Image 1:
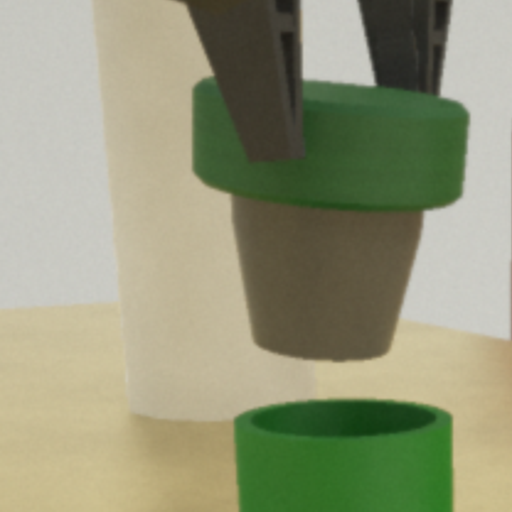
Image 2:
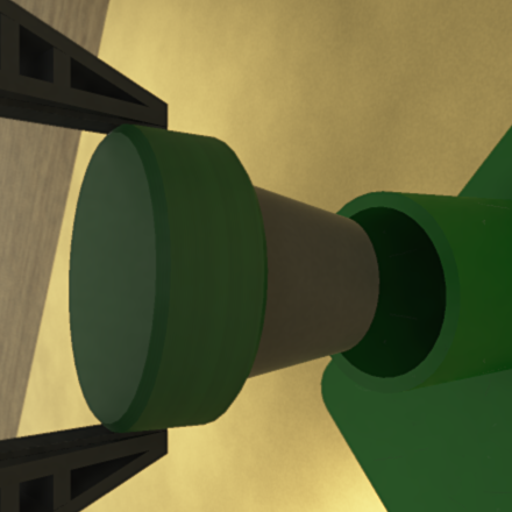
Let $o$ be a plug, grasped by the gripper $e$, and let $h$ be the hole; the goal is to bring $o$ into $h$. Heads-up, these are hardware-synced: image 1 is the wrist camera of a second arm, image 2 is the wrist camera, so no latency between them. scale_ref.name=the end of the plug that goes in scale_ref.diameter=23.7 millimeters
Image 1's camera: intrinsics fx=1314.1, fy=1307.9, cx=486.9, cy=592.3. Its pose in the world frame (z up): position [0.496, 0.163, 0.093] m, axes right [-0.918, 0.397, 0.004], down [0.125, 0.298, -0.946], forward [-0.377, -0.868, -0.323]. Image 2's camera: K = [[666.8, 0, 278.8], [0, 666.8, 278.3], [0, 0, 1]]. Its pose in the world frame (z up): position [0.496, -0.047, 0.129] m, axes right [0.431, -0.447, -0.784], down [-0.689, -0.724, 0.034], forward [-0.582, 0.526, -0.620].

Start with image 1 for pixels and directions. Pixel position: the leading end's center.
(322,343)

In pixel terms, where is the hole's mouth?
(344,417)

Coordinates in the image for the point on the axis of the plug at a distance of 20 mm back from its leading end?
(329,185)

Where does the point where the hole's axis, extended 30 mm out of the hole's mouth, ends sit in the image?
(336,182)

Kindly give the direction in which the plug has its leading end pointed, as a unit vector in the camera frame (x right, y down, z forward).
[-0.10, 0.90, 0.42]

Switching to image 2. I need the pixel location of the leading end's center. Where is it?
(335,284)

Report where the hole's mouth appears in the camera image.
(376,292)

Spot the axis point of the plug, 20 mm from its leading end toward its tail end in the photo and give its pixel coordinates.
(197,280)

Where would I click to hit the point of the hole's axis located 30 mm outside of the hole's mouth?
(198,304)

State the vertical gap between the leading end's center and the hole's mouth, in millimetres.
10

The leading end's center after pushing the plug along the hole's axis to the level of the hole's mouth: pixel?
(387,281)

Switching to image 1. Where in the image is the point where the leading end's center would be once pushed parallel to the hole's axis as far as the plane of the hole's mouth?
(324,418)

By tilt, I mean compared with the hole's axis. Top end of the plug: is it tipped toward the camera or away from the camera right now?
toward

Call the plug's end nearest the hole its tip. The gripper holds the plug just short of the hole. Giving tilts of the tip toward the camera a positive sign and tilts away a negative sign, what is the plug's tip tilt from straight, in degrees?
-6°

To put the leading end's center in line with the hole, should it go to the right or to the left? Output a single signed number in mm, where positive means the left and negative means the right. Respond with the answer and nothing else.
-3

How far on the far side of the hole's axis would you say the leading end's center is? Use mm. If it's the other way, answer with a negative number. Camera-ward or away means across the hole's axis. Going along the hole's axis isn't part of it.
0

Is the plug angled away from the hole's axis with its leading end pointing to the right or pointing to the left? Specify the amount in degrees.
5° left

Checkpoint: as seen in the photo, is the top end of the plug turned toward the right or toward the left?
right
